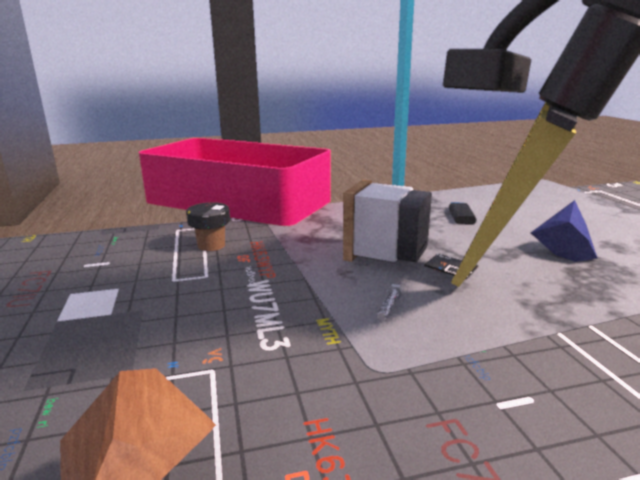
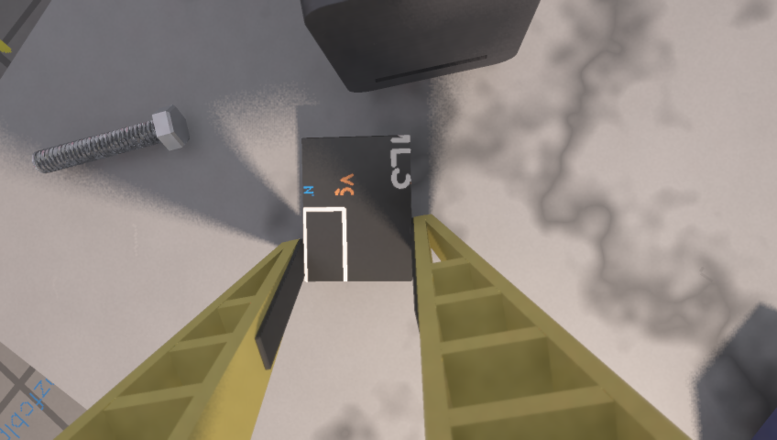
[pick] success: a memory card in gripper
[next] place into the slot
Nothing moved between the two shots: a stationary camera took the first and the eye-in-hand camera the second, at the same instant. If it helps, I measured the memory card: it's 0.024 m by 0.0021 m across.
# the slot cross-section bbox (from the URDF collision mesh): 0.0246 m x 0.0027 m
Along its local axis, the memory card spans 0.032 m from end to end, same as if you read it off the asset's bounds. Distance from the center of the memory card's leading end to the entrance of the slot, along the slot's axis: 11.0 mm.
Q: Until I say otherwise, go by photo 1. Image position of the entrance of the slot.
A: [422, 247]

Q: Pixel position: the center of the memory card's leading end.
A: [430, 259]

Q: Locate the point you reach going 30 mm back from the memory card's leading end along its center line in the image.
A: [470, 271]

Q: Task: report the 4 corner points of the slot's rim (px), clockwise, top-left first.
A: [426, 240], [426, 243], [418, 254], [418, 251]

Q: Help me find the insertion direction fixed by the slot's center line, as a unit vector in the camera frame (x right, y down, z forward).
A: [-0.90, -0.15, 0.40]

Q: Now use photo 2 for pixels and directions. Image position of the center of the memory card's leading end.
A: [356, 136]

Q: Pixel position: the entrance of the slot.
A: [430, 68]

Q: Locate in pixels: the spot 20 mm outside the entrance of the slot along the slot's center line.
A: [447, 159]

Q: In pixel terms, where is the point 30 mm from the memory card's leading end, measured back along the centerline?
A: [358, 271]

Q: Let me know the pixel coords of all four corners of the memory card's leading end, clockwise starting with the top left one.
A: [301, 137], [410, 134], [410, 135], [303, 138]

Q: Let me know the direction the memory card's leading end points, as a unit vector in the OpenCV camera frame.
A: [-0.02, -1.00, -0.04]

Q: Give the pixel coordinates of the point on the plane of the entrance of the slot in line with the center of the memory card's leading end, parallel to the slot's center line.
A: [346, 88]

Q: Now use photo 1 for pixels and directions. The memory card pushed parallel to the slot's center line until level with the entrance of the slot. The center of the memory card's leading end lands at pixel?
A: [416, 257]

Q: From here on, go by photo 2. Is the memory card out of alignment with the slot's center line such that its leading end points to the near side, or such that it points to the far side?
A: Near side

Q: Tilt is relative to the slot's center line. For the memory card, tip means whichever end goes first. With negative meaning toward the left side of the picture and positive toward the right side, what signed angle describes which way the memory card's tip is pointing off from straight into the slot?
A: +10°
